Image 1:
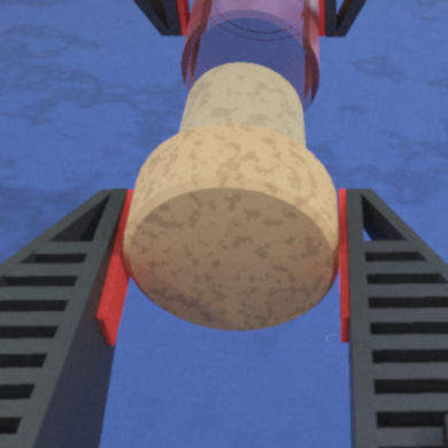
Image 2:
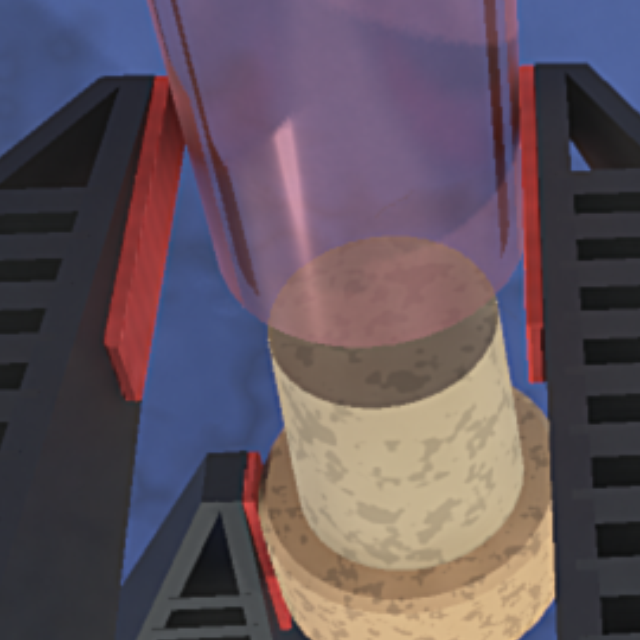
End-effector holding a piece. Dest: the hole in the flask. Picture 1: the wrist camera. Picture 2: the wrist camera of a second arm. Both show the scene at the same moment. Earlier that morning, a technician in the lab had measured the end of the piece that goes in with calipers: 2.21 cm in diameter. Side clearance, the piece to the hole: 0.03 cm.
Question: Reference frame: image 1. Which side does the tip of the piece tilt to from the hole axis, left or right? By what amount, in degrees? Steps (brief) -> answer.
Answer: Tip at (245, 114)
30 mm back along its center line: (236, 228)
If it were straight, that would be at (233, 231)
The difference has a component of 2.4 px right
At about 6.73 px/mm, that's 2.4 / 6.73 = 0.4 mm
Its tail end leans asin(0.4 / 30) = 1° that way, so its tip points left
Answer: 1 degree left
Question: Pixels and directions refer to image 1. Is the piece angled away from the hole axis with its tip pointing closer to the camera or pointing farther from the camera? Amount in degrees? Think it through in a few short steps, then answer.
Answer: If it were straight, the piece would be seen about 35° from end-on
It's seen about 34° from end-on
Its tail end leans 35 - 34 = 1° closer to the camera, so its tip points farther from the camera
Answer: 1 degree farther
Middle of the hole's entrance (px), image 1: (251, 74)
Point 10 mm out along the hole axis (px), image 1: (247, 105)
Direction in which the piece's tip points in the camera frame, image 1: [-0.06, -0.74, 0.67]
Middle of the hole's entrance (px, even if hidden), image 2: (373, 227)
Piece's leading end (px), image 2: (383, 318)
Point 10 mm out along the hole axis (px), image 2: (385, 306)
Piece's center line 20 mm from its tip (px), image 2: (407, 450)
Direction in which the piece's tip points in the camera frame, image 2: [0.01, -0.66, -0.75]
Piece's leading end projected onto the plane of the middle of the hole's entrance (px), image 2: (368, 224)
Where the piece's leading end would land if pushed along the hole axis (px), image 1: (249, 76)
